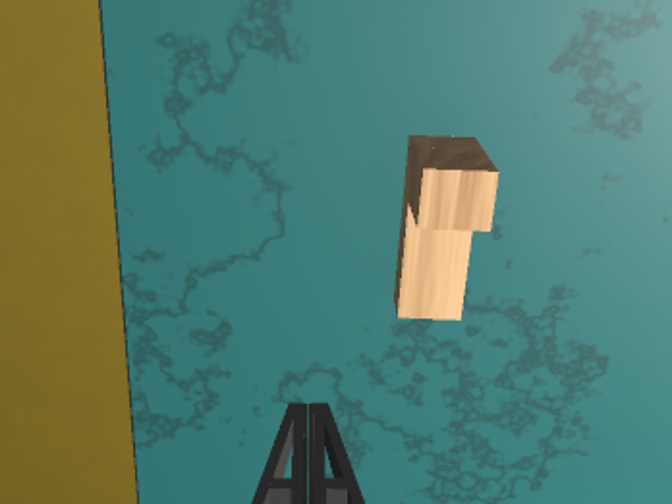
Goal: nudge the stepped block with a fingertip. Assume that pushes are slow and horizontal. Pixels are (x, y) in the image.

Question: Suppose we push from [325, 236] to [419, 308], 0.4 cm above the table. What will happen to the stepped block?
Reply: It slides, and turns counterclockwise by about 15° (seen from above).
